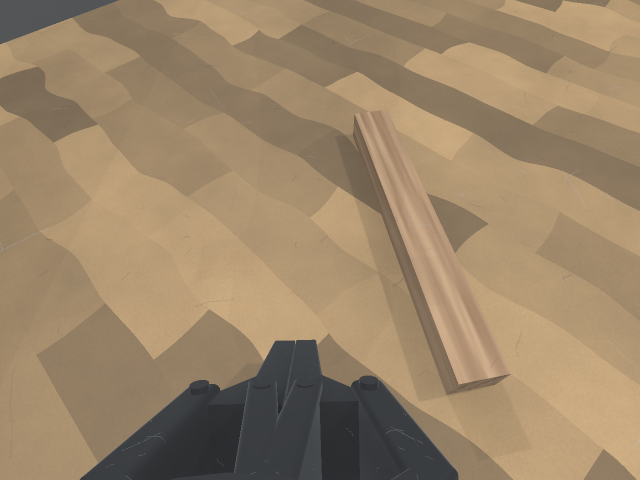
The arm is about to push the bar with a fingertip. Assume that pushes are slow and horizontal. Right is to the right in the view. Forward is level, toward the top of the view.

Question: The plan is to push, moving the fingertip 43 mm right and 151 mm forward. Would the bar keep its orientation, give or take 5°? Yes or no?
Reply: No

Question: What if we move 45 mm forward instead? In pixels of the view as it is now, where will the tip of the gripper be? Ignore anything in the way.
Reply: [300, 258]

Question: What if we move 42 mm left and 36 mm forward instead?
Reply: [194, 278]

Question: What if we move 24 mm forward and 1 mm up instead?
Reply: [298, 304]

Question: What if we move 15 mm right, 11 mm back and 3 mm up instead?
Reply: [343, 403]
